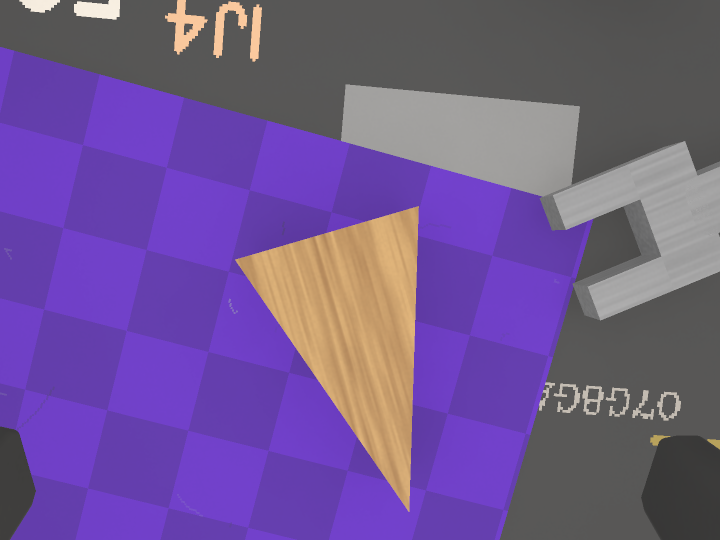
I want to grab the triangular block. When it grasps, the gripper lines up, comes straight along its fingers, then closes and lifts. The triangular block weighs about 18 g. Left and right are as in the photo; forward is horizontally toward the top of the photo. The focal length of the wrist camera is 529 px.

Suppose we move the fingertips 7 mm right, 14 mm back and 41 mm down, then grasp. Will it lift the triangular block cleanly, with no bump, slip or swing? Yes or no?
Yes

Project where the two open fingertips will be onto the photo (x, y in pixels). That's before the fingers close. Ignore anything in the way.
[168, 446] and [579, 452]
